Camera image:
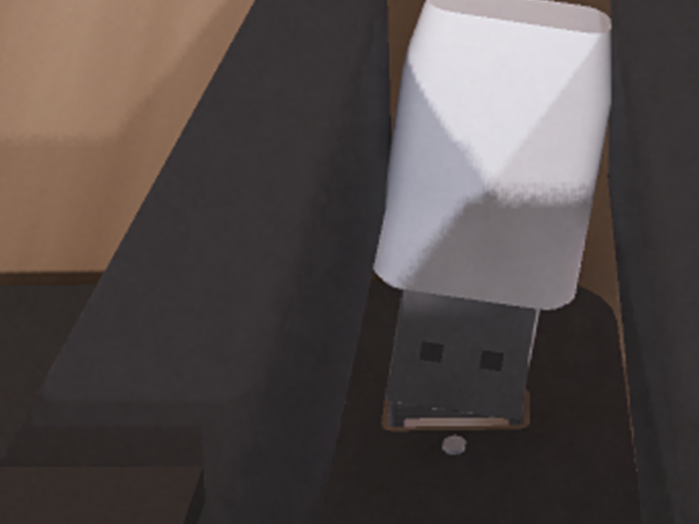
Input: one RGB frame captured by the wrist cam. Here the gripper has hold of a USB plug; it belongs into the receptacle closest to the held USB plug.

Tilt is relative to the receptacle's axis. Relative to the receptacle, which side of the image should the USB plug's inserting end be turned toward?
Right
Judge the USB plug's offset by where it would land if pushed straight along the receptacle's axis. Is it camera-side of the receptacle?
Yes.
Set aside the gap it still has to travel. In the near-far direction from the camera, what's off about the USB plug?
It's too near the camera.
